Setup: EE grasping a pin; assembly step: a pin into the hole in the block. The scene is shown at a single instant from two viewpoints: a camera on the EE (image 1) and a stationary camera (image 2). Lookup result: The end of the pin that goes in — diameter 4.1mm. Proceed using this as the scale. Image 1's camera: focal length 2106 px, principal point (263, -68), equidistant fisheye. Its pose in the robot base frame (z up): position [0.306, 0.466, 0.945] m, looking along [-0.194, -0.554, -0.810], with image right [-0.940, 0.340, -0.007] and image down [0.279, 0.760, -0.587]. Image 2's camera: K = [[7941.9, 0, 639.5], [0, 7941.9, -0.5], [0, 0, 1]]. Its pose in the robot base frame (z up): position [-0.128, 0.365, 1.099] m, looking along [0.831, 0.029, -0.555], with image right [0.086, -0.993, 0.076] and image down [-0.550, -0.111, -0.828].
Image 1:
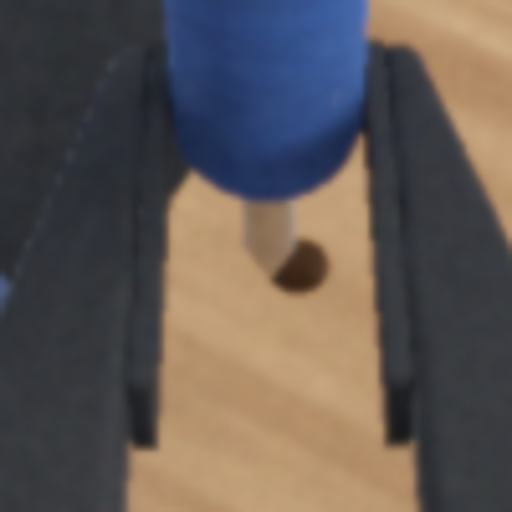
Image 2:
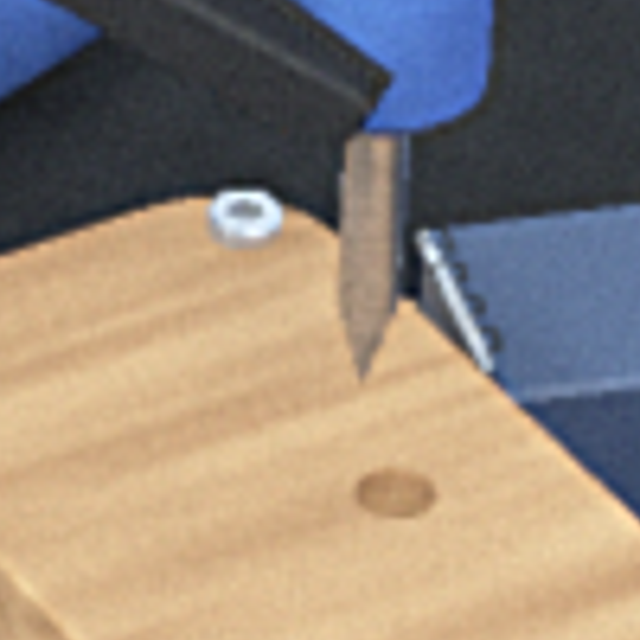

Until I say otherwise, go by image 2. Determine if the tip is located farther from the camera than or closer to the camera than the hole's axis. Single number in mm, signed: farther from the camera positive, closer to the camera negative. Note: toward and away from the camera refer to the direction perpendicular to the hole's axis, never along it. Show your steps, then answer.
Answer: Image 2: tip at (361, 376), hole at (395, 493)
Image 1: tip at (269, 274), hole at (297, 265)
Let g be the gap along the axis, d the offset away from image 2's camera, and s the offset to the right in image 2
s ≈ -2.7 mm
In image 2 it looks 7.3 mm out along the axis: 0.79 g + 0.61 d = 7.3
In image 1 it looks -2.2 mm across the axis (right is positive): -0.91 d - 0.42 s = -2.2
Solving: g = 6.4 mm, d = 3.7 mm
Answer: 3.7
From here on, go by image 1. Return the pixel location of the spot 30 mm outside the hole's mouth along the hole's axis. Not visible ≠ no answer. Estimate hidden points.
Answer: (300, 75)
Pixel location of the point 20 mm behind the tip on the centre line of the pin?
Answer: (268, 149)
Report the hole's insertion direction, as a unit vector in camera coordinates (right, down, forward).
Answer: [0.01, 0.59, 0.81]
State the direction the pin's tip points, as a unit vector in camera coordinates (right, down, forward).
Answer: [0.01, 0.59, 0.81]
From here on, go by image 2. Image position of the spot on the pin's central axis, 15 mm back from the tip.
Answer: (375, 186)
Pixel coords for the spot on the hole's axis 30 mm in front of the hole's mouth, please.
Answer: (424, 111)
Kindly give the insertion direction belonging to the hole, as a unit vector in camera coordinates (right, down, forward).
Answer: [-0.08, 0.83, 0.56]
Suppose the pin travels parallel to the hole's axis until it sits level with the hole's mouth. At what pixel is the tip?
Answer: (356, 455)
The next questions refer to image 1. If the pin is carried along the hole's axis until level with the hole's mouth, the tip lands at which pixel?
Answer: (269, 309)
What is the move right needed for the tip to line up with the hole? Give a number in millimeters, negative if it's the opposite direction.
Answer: 2.3
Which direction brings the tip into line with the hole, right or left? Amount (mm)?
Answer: 2.3 mm right
